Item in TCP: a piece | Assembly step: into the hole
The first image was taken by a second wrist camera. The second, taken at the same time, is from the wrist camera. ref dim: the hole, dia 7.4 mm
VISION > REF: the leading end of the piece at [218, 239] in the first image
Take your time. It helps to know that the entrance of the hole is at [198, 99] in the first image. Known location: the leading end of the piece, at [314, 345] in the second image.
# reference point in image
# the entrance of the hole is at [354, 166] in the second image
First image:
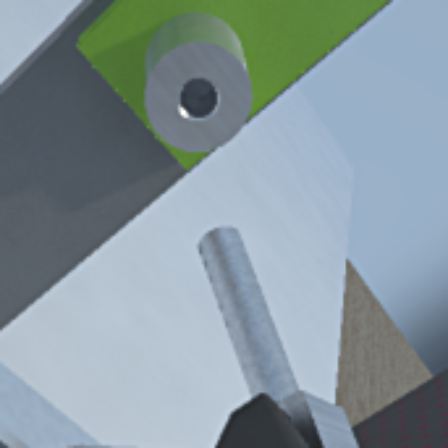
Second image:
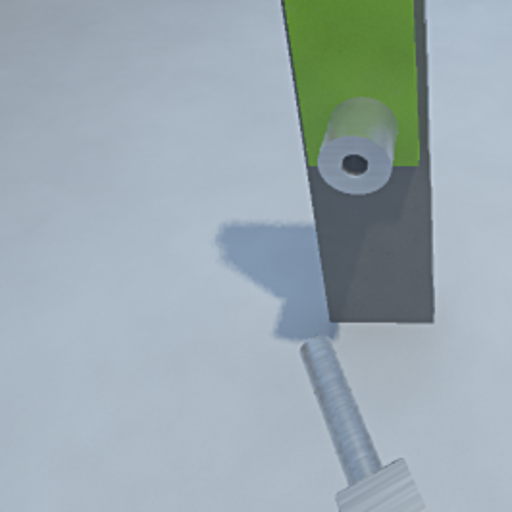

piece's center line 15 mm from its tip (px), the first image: [250, 326]
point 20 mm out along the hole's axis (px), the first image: [203, 141]
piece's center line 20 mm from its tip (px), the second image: [350, 437]
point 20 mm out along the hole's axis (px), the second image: [343, 217]
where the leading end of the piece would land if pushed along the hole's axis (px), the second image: [354, 164]
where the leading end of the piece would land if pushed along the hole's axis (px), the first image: [200, 98]
